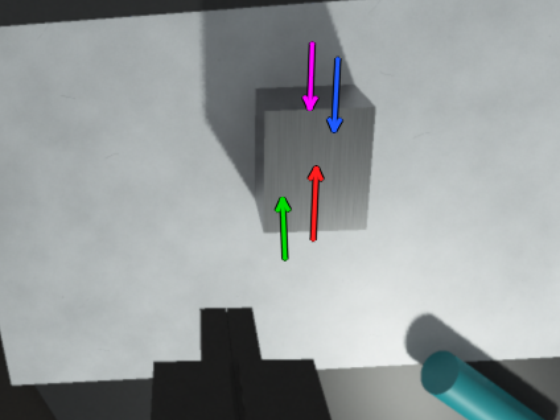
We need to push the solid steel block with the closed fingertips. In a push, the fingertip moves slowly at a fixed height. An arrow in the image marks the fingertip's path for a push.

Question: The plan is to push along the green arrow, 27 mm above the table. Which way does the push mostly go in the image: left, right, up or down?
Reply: up

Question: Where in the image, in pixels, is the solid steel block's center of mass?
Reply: (309, 157)

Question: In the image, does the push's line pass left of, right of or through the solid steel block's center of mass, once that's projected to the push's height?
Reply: Left of it

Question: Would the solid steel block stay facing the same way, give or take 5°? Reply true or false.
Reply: false
